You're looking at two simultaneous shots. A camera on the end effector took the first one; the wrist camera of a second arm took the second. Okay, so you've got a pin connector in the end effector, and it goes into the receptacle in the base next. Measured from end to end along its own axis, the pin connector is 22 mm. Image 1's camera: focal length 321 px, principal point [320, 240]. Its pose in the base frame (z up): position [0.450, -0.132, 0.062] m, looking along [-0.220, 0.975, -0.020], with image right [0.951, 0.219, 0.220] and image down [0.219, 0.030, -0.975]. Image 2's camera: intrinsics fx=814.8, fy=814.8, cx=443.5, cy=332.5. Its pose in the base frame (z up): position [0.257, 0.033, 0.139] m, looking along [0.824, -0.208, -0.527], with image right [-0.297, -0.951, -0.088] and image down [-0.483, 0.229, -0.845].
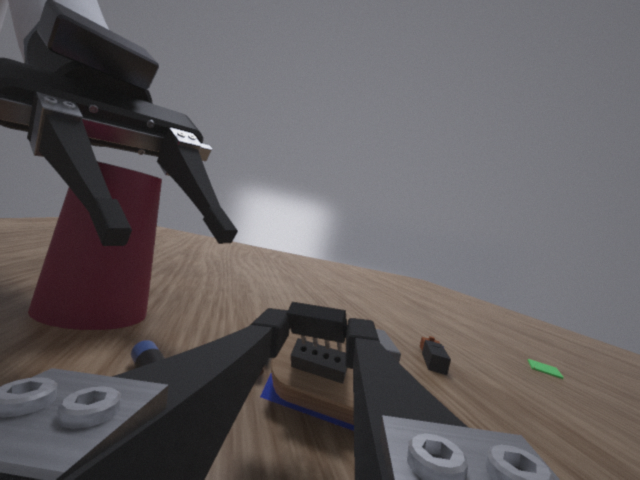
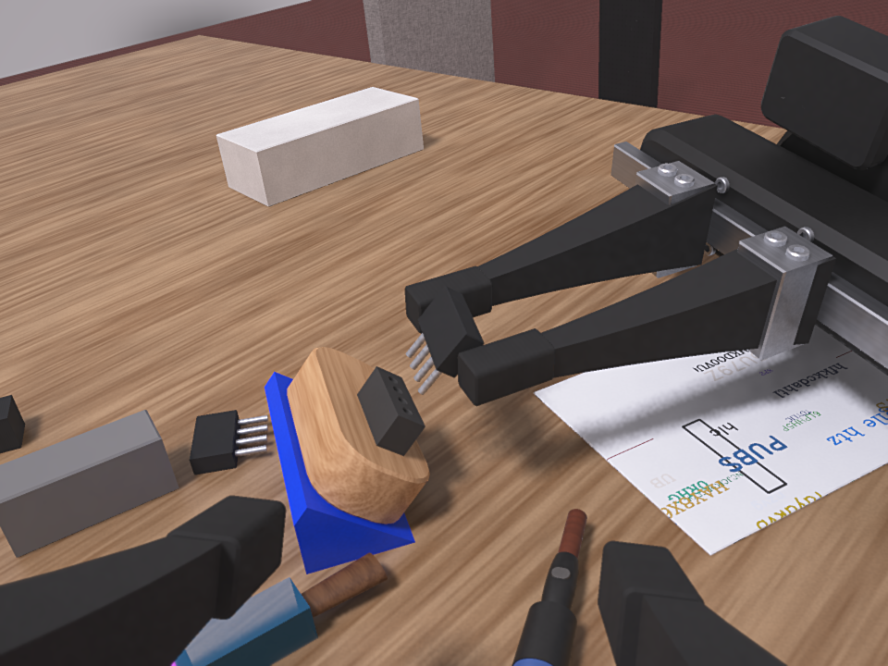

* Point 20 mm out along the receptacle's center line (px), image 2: [442, 336]
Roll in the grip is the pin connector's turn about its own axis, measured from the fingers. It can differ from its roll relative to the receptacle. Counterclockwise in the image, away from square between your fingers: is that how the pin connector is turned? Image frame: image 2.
No
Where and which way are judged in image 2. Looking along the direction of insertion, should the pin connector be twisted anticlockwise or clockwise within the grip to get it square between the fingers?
anticlockwise
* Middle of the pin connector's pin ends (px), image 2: [414, 373]
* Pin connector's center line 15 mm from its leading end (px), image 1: [317, 323]
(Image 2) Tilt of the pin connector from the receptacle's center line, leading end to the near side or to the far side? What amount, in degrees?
7 deg to the far side
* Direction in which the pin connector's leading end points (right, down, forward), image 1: [0.11, 0.78, 0.61]
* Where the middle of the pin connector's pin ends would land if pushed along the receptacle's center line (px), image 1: [321, 355]
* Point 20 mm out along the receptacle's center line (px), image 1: [321, 327]
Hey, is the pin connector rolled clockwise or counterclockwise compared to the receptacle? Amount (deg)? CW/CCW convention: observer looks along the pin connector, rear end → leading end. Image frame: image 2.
2 deg counterclockwise
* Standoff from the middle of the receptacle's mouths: 7.2 mm
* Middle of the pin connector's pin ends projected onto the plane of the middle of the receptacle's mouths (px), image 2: [399, 394]
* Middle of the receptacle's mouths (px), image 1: [320, 354]
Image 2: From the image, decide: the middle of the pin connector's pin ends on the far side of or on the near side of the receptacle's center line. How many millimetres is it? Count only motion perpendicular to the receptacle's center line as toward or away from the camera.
0.5 mm to the far side
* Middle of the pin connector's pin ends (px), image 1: [322, 345]
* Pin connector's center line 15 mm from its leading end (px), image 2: [448, 332]
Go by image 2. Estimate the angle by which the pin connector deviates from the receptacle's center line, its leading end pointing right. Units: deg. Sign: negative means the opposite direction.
-4
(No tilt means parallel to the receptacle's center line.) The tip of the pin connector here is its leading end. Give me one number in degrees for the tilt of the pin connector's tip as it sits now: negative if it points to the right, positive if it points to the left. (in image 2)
+4°
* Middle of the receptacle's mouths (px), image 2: [400, 395]
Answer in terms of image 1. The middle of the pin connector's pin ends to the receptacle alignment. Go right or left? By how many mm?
0.5 mm left
